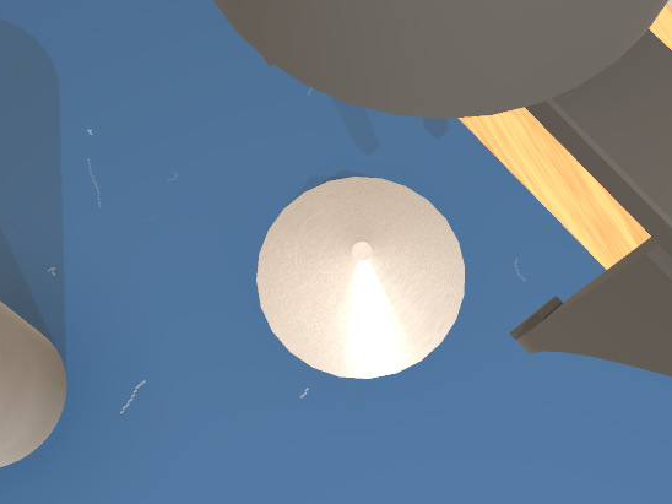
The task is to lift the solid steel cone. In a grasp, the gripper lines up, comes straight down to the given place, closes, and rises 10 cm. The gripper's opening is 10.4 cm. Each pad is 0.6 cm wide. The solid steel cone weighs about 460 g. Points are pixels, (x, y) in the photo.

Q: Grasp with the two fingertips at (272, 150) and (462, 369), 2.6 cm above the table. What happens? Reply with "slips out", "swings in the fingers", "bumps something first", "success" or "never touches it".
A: slips out
